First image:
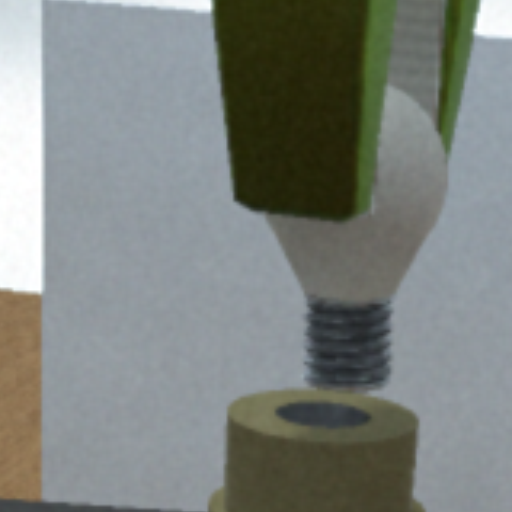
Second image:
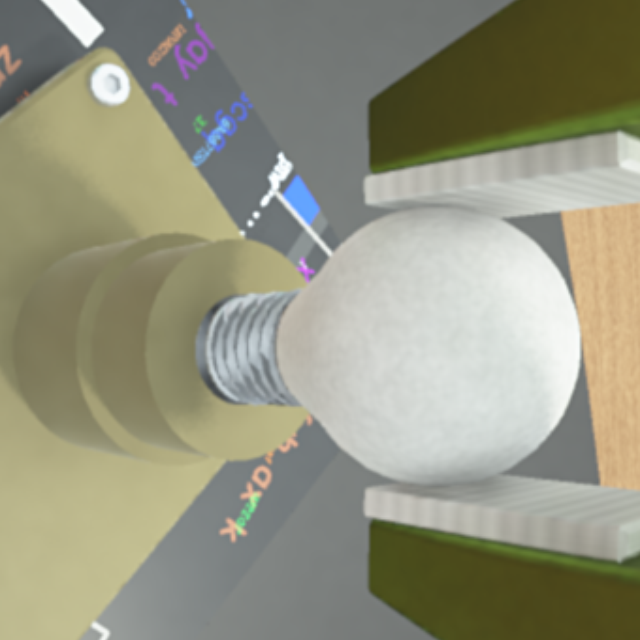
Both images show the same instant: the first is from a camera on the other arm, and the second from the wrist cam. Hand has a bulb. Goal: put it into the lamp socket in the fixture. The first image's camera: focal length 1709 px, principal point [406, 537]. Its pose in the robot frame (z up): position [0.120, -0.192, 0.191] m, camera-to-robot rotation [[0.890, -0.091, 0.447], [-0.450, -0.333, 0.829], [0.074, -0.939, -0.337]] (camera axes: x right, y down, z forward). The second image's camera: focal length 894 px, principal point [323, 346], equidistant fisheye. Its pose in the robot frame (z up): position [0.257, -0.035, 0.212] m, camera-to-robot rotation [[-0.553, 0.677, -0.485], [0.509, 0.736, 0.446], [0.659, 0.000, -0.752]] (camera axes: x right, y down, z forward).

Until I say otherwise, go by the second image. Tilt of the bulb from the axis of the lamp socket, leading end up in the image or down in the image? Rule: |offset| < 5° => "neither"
neither

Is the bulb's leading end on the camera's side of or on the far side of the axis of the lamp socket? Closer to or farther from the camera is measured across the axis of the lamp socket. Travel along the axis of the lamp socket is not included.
Camera's side

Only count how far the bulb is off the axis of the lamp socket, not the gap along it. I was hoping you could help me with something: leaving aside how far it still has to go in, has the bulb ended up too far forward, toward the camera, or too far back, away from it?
forward

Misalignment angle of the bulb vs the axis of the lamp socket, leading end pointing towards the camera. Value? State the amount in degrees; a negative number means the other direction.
+2

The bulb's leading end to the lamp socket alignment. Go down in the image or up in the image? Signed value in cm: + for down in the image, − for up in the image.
0.00

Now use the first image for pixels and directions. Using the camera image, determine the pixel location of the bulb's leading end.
[346, 381]

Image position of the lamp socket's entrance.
[323, 414]

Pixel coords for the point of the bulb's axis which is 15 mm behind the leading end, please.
[349, 267]

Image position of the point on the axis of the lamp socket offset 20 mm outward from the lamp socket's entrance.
[332, 264]

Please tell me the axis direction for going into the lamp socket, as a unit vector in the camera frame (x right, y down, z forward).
[-0.07, 0.94, 0.34]

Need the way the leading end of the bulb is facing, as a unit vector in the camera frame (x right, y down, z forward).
[-0.04, 0.94, 0.34]

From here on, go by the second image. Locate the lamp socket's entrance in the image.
[241, 349]

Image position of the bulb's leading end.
[246, 349]

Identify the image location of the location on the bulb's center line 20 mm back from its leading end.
[383, 347]

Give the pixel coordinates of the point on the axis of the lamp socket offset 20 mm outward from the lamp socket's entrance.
[363, 350]

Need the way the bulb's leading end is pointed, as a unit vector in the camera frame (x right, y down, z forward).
[-0.69, 0.01, 0.73]

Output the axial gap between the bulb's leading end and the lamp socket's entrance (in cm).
0.50

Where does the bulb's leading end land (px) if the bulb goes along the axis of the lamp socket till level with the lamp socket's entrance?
[220, 349]

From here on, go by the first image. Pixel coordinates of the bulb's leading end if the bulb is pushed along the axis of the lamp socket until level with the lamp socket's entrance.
[344, 417]

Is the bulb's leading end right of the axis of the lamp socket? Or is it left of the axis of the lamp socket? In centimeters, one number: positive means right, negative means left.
+0.28
